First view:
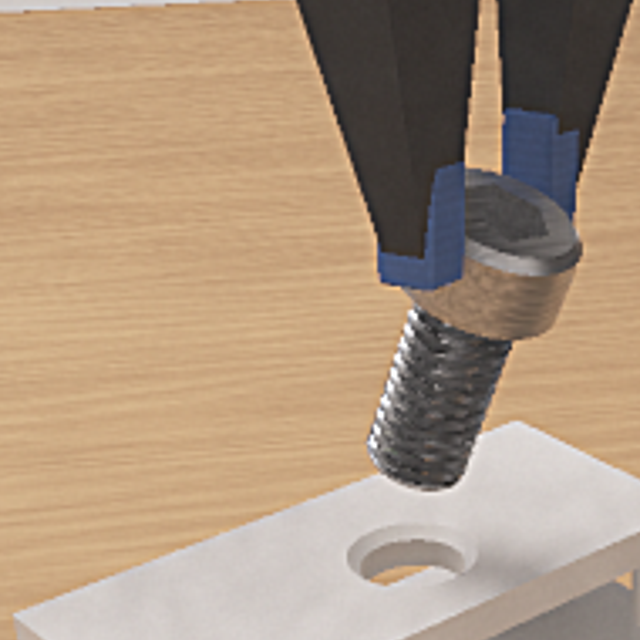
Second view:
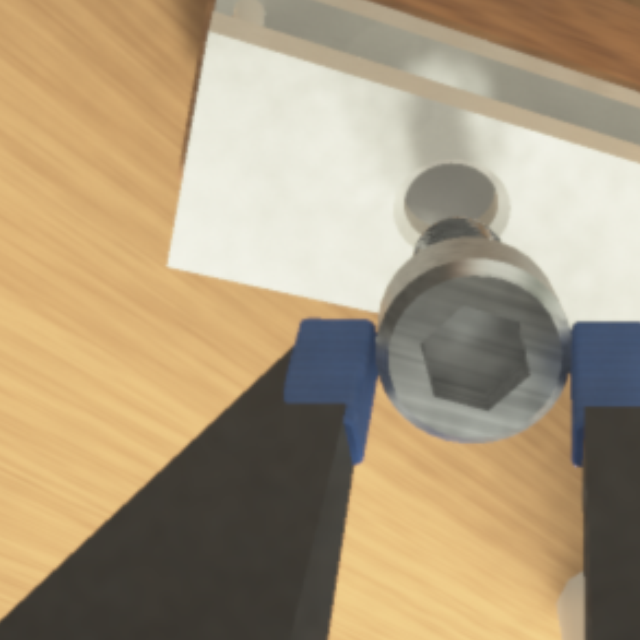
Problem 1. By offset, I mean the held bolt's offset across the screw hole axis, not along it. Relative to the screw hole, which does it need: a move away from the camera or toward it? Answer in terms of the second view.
away

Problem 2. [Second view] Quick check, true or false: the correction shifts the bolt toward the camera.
False

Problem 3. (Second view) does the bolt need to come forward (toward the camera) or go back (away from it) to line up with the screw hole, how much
back, 1.5 mm

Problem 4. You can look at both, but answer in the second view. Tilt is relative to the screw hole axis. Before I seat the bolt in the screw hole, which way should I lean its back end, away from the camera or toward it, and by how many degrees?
Away from the camera, by 22 degrees.

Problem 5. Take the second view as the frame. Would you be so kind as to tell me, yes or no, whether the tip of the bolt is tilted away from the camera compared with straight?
Yes

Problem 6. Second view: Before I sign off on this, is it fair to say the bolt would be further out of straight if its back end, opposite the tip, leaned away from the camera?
No
